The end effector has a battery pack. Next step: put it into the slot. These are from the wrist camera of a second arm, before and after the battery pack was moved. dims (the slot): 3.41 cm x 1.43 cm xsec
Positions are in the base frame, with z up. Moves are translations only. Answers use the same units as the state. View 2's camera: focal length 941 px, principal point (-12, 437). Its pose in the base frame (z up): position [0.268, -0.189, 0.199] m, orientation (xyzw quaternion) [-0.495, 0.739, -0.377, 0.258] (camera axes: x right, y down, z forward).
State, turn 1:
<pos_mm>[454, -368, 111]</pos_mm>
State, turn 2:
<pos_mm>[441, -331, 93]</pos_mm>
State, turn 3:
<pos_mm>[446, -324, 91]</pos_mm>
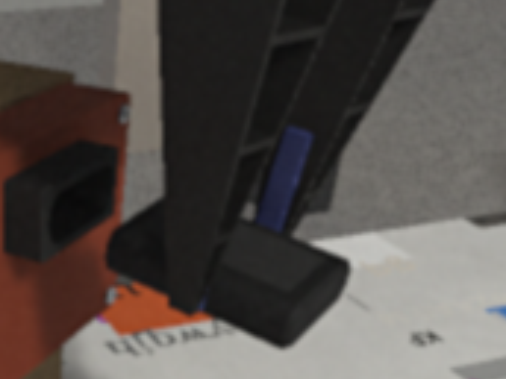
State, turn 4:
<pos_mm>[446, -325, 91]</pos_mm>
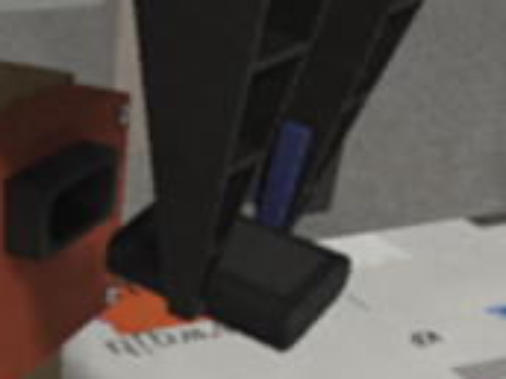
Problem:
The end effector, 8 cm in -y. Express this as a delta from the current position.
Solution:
[0, -80, 0]
